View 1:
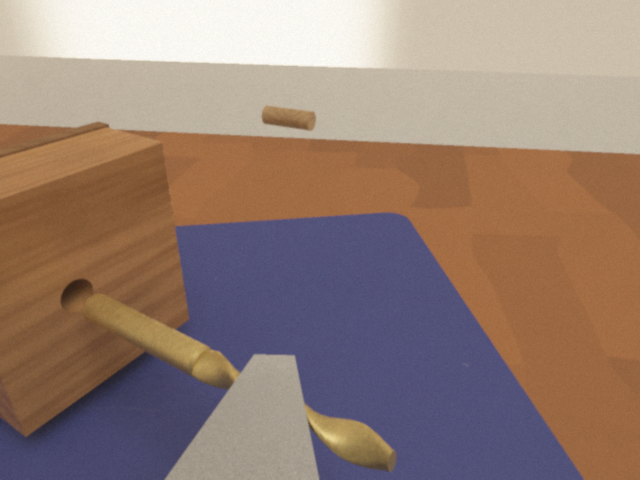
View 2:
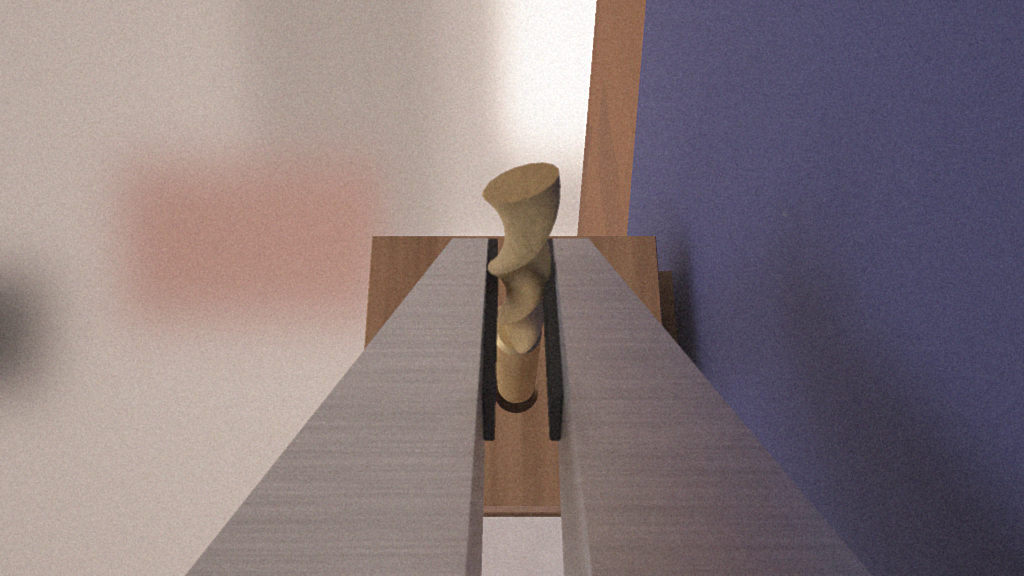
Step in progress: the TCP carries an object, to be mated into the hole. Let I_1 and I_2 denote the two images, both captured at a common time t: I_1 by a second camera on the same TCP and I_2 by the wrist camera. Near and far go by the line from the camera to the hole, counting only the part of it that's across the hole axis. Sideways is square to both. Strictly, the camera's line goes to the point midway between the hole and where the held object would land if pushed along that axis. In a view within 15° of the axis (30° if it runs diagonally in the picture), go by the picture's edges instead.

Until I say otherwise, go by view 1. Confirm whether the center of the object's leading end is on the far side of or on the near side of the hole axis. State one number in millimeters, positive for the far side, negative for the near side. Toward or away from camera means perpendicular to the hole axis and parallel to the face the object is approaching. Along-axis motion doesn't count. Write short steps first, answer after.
Leading end at (93, 306), hole at (77, 295)
Gap along the axis ≈ 10.1 mm
Pushed straight in, it lands at (75, 296)
Its miss has a component of 1.0 px to the near side
Scale that way ≈ 2.31 px/mm
Offset = 1.0 / 2.31 = 0.4 mm
=> -0.4
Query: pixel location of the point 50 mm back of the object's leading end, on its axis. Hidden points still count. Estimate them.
(202, 362)
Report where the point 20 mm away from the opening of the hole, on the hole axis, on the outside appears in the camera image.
(114, 315)
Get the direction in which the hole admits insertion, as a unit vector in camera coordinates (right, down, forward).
[-0.85, -0.27, 0.46]
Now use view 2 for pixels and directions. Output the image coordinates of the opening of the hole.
(516, 390)
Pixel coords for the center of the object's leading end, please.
(516, 385)
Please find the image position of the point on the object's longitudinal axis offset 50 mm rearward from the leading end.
(517, 331)
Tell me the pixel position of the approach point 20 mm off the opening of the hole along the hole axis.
(516, 374)
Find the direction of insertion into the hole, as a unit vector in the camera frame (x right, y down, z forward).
[0.00, 0.34, 0.94]
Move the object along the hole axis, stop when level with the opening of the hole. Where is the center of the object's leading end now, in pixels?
(516, 393)
